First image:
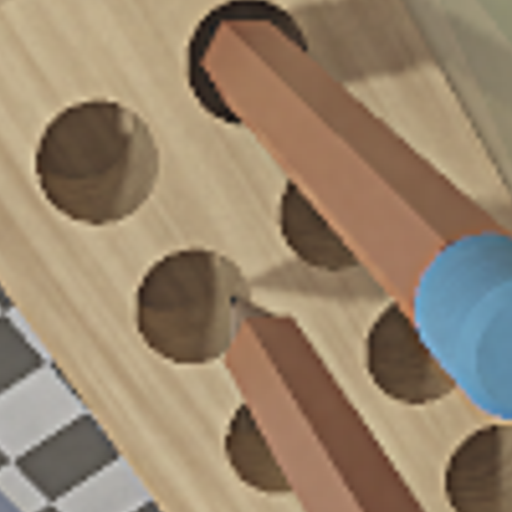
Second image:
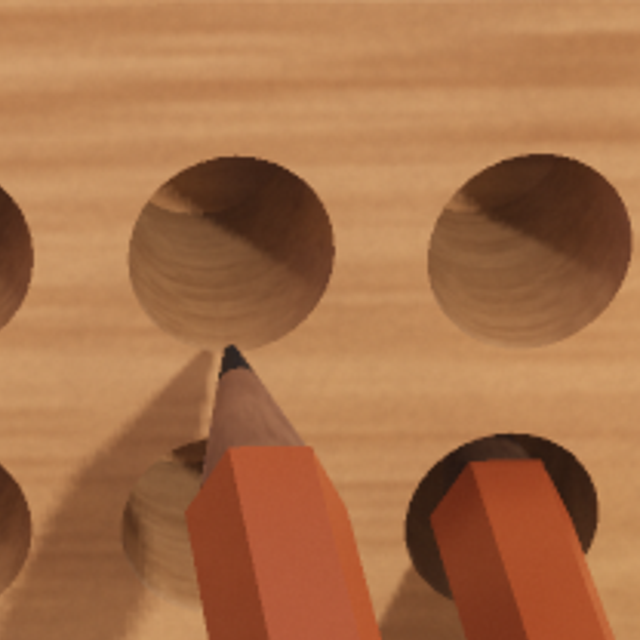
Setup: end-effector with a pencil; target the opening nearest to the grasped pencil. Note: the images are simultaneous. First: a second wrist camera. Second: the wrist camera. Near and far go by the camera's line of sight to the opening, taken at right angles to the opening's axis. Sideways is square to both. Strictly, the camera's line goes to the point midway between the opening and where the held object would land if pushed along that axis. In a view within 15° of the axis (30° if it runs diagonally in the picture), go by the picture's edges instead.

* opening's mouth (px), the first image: [193, 307]
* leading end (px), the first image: [234, 299]
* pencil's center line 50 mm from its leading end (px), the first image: [334, 463]
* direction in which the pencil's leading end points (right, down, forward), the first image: [-0.20, -0.44, 0.87]
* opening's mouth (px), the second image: [231, 256]
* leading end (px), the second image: [230, 352]
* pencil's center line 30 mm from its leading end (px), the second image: [285, 598]
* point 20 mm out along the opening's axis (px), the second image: [266, 405]
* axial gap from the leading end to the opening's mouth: 4.3 mm
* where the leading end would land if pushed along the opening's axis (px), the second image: [223, 320]
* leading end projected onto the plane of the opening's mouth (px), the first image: [227, 287]

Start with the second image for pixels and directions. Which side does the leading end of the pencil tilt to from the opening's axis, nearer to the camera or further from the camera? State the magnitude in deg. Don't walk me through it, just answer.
0°

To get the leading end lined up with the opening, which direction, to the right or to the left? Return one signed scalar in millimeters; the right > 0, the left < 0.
+1.3

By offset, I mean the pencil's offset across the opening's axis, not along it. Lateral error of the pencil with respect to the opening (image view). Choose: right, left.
Left

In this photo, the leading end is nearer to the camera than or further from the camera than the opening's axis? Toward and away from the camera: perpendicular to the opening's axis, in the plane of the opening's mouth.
further
